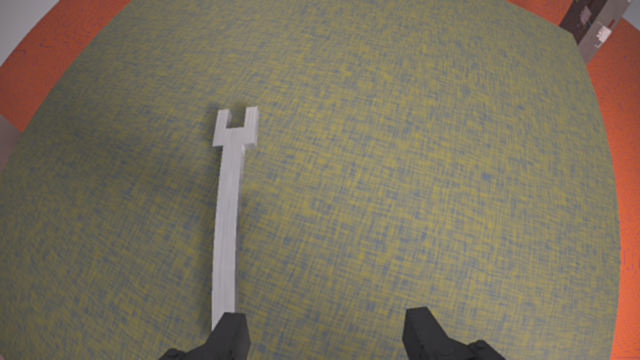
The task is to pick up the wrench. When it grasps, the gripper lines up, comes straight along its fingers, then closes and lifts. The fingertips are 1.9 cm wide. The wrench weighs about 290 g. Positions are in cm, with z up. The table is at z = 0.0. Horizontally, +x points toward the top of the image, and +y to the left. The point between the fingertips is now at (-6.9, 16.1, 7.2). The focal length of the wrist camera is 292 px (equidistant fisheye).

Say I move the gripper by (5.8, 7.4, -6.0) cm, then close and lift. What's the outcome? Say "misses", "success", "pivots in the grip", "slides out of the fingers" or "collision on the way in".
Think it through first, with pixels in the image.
Open fingertips: (179, 235) and (271, 237)
Their height above the table: 1.2 cm
Way in: clear.
The fingers overlap it by 0.4 cm from their tips.
Width at the pads: 1.6 cm
Once gripped, the pads press on it head-on.
Weight: about 290 g
Center of mass: (229, 206)
The pads can hold that.
Answer: success
